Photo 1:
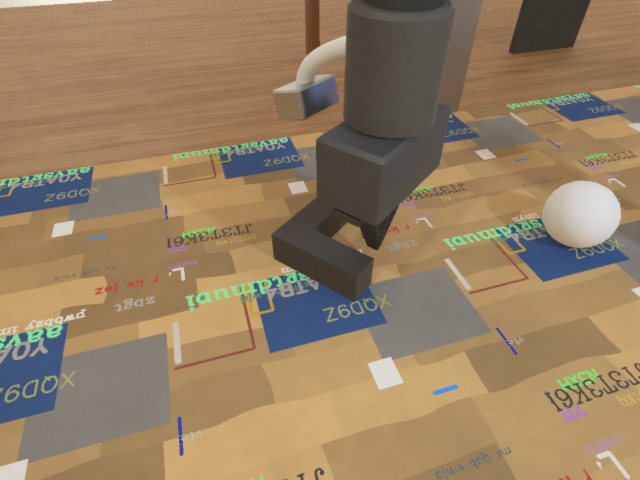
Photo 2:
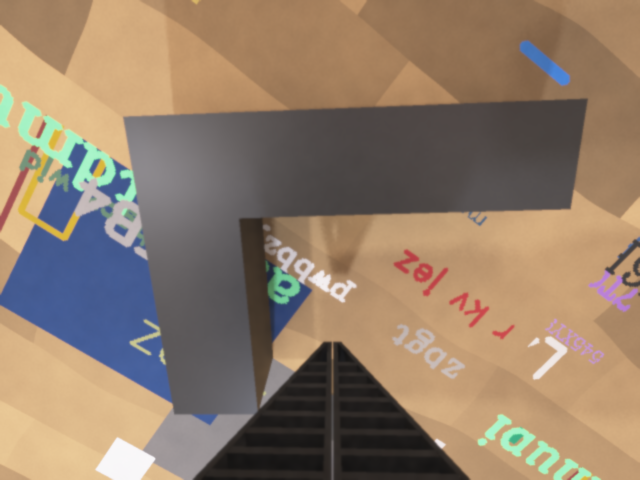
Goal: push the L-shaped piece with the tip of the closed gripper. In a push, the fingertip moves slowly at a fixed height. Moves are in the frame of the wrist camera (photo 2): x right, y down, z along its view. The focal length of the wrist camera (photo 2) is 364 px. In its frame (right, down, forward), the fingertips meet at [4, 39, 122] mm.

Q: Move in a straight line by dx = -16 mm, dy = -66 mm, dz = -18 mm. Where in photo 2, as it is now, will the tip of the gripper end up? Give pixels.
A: [279, 145]

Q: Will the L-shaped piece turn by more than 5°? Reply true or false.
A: false
